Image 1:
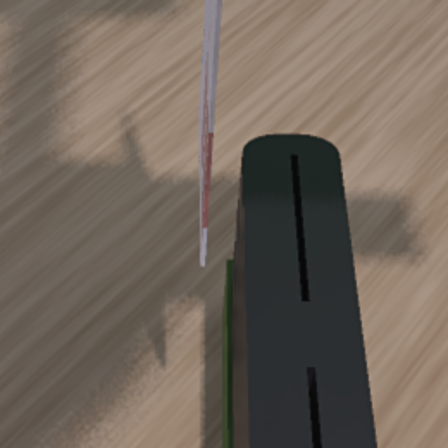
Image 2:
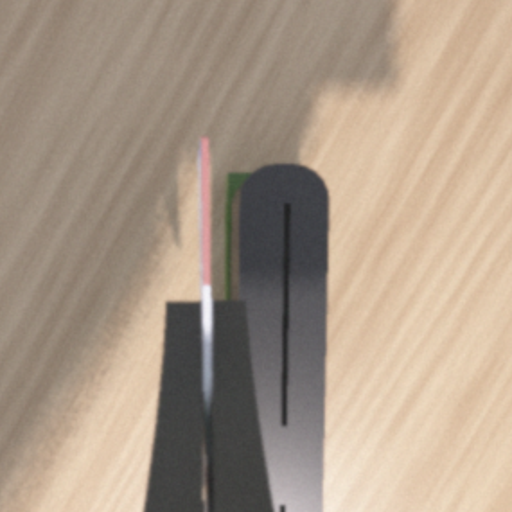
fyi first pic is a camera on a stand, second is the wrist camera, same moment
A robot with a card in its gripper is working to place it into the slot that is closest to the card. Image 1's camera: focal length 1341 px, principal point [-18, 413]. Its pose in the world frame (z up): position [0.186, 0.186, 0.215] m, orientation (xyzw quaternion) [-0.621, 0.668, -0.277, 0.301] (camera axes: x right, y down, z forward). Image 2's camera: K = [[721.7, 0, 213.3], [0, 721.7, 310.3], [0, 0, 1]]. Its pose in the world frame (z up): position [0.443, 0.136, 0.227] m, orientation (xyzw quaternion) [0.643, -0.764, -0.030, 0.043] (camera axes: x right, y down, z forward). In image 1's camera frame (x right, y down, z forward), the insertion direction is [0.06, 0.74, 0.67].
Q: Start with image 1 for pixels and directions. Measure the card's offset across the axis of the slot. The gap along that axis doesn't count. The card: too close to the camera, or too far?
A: Too far
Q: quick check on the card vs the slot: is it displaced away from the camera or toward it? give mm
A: away from the camera, 8.7 mm
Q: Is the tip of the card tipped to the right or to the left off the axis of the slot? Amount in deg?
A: 0 degrees
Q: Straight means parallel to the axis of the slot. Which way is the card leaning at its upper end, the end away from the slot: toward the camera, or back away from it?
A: Toward the camera
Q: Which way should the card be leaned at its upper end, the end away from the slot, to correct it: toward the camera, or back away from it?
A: Back away from it
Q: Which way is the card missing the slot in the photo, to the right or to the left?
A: It's missing it to the left.
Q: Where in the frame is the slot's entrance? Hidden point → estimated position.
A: [299, 222]
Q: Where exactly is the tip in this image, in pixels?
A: [201, 185]
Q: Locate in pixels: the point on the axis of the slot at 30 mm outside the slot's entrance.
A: [314, 93]
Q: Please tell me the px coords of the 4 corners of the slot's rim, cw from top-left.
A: [290, 156], [297, 156], [309, 299], [301, 299]
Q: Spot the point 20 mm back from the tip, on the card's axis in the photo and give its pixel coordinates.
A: [206, 106]
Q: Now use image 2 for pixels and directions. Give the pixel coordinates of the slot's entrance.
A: [285, 316]
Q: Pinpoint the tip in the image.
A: [201, 274]
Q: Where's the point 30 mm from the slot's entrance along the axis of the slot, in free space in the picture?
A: [304, 332]
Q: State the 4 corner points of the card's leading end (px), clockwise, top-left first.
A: [197, 164], [201, 164], [204, 379], [201, 379]
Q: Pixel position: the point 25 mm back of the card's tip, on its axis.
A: [202, 290]
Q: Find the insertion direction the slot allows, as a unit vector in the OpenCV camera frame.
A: [-0.03, -0.10, 0.99]
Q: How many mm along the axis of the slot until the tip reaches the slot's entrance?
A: 2.2 mm
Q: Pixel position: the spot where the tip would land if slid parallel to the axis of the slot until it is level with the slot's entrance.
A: [201, 274]
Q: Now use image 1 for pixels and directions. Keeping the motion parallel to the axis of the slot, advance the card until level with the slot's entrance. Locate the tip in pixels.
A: [201, 194]
